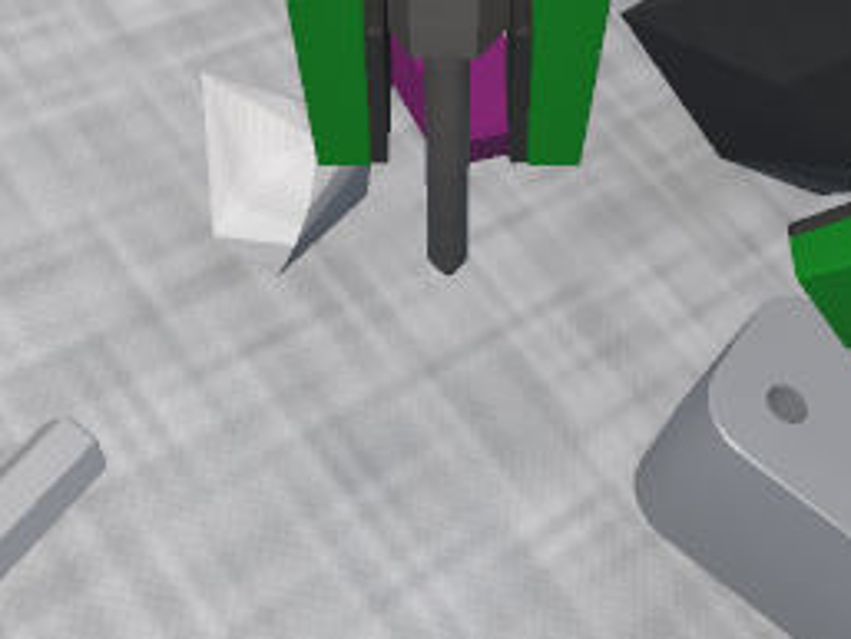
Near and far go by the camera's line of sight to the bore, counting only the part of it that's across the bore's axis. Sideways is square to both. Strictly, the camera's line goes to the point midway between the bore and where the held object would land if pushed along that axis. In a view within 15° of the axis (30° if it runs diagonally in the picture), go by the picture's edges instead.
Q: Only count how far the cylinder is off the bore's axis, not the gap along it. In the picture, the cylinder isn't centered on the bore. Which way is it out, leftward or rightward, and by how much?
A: Leftward, 39.7 mm

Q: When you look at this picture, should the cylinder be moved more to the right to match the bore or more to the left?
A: right

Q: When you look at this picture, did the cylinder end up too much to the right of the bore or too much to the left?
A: left

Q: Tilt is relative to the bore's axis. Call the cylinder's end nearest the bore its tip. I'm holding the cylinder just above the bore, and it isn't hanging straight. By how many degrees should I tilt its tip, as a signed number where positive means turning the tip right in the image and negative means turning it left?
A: -19°

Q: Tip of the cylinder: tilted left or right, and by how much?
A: Right by 19°
